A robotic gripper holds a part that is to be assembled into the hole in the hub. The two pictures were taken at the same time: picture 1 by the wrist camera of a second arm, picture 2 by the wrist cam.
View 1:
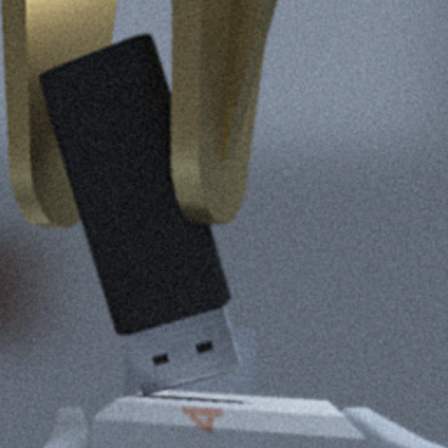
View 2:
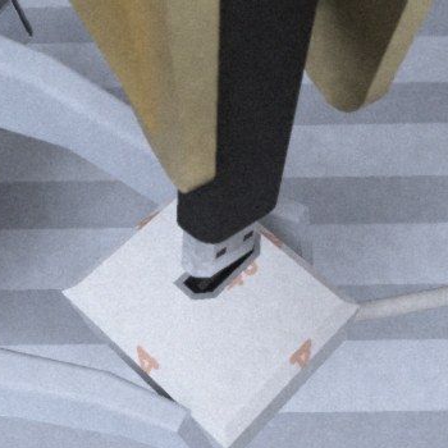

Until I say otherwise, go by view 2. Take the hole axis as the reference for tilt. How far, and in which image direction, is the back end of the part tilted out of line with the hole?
10° to the right
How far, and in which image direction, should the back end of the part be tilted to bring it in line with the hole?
10° to the left
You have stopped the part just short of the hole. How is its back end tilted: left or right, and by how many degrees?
Right, 10°
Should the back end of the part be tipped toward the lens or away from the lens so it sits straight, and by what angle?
Toward the lens, 18°
